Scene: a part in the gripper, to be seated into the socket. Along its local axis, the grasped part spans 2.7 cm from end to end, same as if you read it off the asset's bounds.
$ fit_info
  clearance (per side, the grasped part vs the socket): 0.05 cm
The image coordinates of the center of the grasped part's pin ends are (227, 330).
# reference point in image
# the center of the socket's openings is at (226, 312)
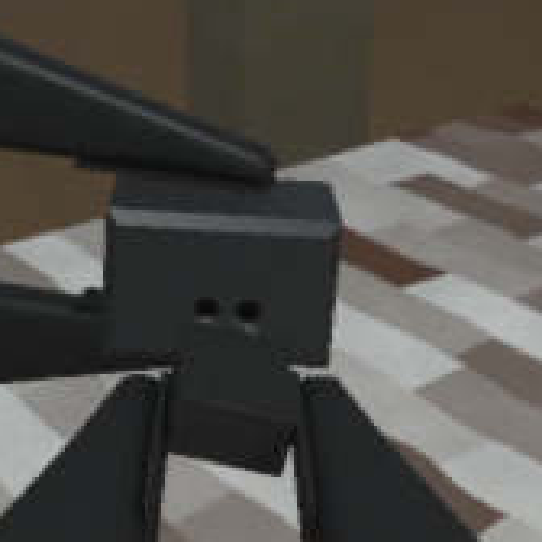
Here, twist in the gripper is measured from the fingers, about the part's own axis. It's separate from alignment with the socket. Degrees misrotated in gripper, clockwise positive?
+14°

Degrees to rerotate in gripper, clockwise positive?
-14°

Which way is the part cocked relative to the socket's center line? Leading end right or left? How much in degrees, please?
Left, 1°

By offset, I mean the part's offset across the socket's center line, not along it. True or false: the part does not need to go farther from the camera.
False

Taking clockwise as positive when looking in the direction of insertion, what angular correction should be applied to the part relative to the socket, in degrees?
-11°

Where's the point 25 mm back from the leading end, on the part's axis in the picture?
(230, 429)

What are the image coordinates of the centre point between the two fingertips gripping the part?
(229, 401)

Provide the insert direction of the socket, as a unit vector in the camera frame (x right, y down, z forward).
[-0.01, -0.28, 0.96]

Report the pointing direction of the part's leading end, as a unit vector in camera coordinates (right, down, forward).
[-0.02, -0.28, 0.96]

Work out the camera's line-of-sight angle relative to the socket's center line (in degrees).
20°

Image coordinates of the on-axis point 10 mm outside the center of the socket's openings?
(226, 343)

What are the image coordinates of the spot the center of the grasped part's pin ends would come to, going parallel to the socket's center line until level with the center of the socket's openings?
(228, 295)

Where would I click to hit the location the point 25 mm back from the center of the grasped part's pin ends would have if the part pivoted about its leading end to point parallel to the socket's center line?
(227, 429)
